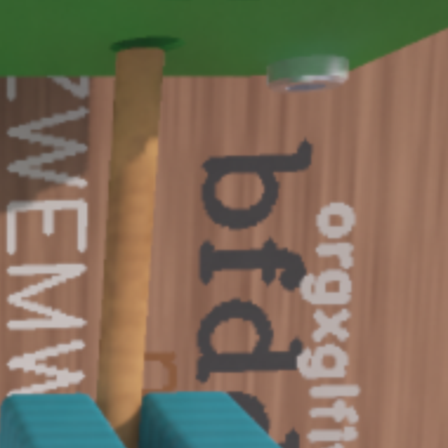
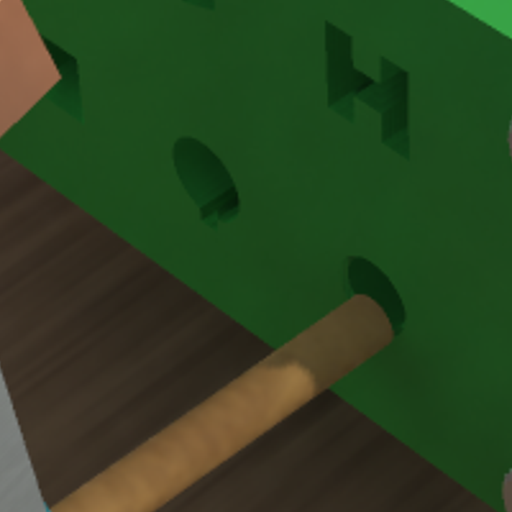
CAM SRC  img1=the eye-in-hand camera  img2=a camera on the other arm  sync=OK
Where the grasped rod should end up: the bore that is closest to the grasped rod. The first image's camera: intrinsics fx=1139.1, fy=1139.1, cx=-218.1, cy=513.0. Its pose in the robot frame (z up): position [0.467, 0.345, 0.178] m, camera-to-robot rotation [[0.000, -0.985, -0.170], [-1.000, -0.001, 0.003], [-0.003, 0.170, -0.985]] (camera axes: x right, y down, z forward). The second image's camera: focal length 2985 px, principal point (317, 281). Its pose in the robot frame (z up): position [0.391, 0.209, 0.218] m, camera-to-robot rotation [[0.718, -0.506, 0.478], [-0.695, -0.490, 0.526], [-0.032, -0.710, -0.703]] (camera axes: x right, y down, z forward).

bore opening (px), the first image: (146, 45)
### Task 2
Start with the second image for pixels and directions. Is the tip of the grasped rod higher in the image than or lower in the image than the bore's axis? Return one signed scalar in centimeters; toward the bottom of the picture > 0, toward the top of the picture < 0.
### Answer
0.13
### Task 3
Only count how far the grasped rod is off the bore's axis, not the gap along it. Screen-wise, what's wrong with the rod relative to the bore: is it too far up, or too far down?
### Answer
It's too far down on the screen.
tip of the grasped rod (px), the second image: (372, 319)
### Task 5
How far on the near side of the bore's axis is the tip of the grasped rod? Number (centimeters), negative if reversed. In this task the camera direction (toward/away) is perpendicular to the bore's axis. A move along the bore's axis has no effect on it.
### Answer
-0.17
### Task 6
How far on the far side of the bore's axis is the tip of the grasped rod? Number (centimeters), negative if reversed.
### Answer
0.17
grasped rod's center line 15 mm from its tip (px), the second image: (209, 434)
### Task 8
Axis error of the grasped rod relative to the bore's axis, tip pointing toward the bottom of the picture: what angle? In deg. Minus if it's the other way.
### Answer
1
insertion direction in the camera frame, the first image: [0.00, -0.99, -0.17]
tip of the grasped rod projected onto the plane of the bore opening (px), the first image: (140, 51)
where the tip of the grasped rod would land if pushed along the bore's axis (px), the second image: (373, 318)
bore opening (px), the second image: (372, 296)
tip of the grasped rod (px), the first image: (140, 53)
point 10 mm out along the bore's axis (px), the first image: (140, 164)
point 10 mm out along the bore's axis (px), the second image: (266, 372)
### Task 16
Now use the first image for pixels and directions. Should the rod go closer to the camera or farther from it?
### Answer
Closer
